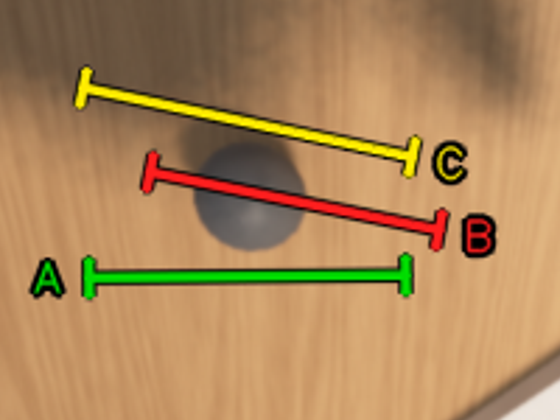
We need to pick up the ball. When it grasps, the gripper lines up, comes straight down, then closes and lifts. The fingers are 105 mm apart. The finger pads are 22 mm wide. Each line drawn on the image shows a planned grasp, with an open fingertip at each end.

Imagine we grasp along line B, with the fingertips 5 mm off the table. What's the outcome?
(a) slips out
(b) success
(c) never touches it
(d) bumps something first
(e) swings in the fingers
b
